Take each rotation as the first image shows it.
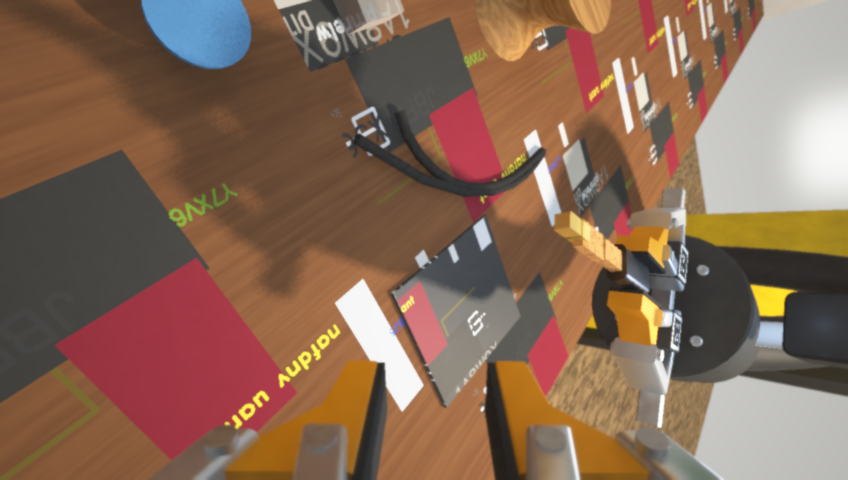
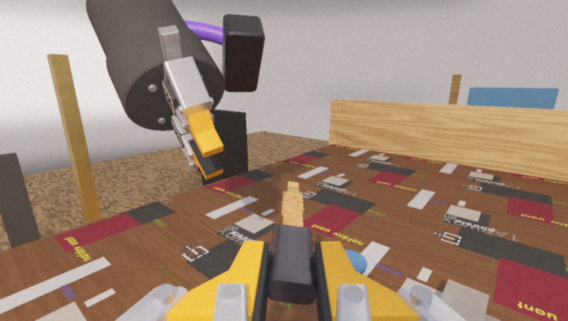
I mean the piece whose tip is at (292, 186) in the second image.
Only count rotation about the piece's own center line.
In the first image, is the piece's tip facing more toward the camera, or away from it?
toward

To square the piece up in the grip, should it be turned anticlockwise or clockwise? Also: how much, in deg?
clockwise, 8 deg
